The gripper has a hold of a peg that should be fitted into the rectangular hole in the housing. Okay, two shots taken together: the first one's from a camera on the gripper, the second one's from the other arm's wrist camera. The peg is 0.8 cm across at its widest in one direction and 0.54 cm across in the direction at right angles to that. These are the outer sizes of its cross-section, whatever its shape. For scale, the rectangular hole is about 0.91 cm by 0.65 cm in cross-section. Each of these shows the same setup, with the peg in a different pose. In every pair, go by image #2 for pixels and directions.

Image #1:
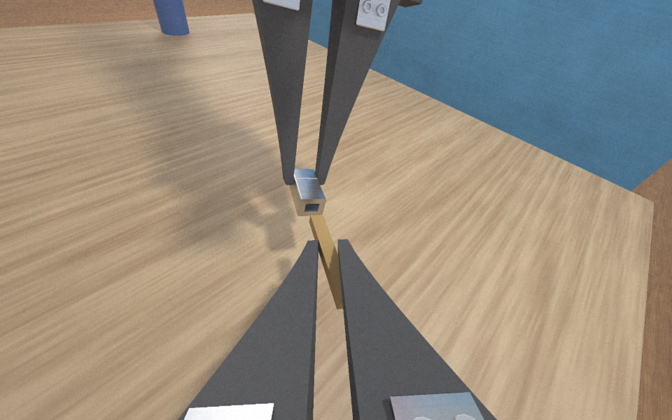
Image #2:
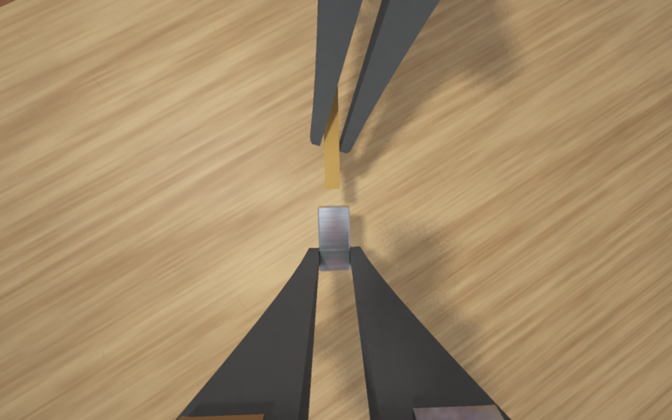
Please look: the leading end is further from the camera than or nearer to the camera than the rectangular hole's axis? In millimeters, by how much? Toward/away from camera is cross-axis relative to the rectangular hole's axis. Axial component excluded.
0.3 mm further
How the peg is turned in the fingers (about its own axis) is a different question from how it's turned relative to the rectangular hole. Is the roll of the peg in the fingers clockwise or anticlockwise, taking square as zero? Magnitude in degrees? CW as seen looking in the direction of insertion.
14° clockwise
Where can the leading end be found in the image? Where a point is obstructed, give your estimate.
(332, 188)
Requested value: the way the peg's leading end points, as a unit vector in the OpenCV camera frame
[0.02, 0.99, 0.10]

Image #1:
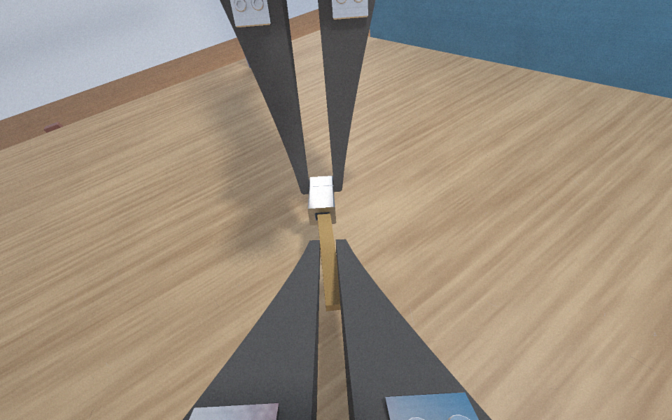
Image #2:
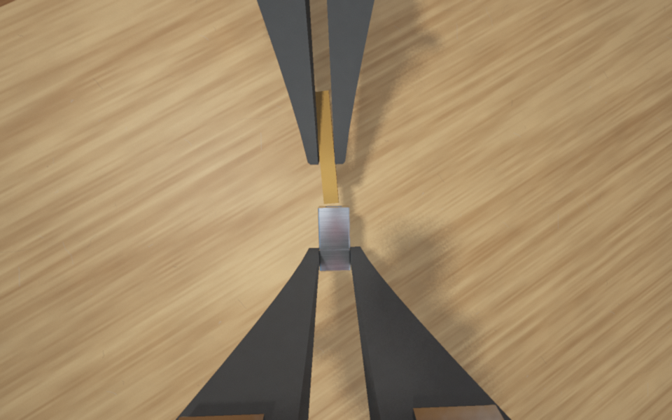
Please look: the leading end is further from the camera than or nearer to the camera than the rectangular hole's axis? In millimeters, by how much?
0.7 mm nearer
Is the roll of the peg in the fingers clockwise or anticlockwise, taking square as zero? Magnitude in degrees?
0°
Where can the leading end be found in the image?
(331, 203)
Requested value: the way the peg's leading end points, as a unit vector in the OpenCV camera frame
[0.09, 0.99, 0.05]

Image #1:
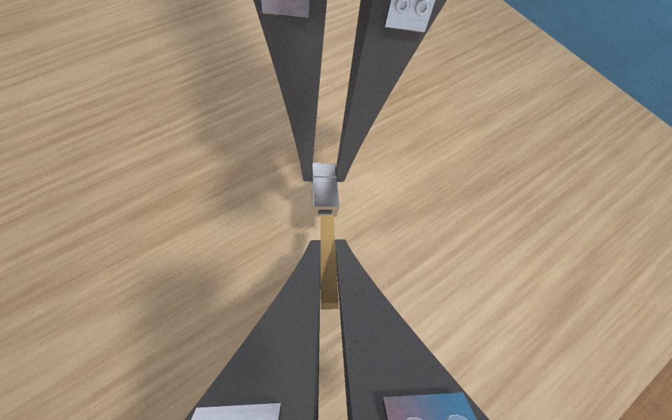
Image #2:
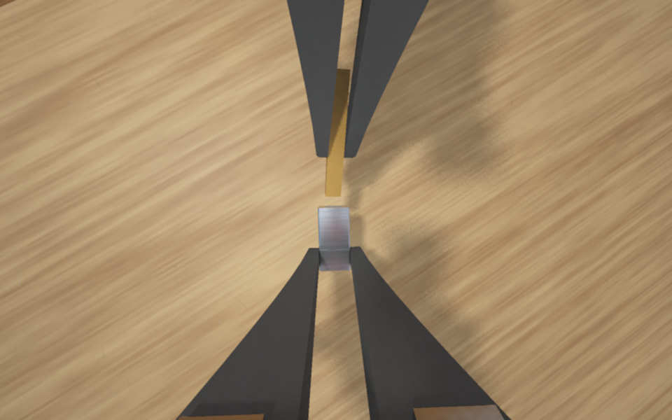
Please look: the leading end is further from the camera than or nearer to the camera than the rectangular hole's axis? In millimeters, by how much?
4.9 mm nearer
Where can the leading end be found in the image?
(332, 194)
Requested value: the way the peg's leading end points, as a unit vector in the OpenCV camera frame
[-0.06, 0.88, 0.46]
